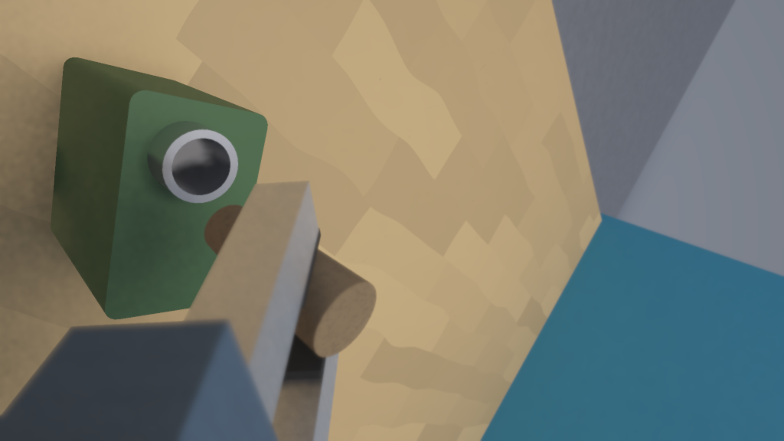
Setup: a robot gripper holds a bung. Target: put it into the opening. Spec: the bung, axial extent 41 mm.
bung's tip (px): (228, 227)
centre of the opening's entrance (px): (202, 167)
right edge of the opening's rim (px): (229, 159)
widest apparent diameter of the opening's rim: 60 px
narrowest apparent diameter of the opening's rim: 55 px
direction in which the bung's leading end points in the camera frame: [-0.75, -0.44, 0.49]
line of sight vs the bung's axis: 43°
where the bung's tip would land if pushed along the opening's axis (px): (182, 193)
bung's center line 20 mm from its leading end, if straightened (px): (273, 262)

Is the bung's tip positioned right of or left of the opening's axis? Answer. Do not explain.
left

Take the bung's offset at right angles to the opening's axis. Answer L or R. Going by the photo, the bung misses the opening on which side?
L

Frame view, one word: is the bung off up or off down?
down

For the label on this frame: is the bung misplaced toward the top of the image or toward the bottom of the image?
Bottom

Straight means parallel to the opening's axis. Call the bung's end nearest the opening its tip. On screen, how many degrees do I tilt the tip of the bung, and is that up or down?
7°, down
